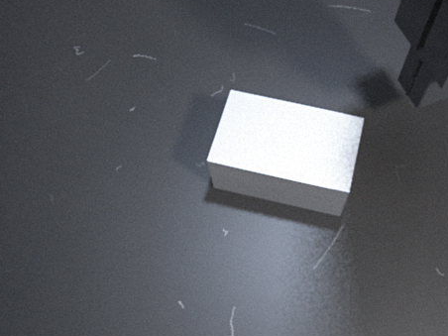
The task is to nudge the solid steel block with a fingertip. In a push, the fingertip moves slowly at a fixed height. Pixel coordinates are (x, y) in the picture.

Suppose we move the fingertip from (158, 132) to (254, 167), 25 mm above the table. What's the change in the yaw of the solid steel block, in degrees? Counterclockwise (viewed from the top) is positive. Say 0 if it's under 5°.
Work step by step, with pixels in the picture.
In the picture, it goes mostly right.
The center of mass is at (286, 154). Projected to the push's height, it's at (286, 145).
The push's line passes below the center of mass.
Pushing right, below the center of mass, turns it counterclockwise.
Answer: 28
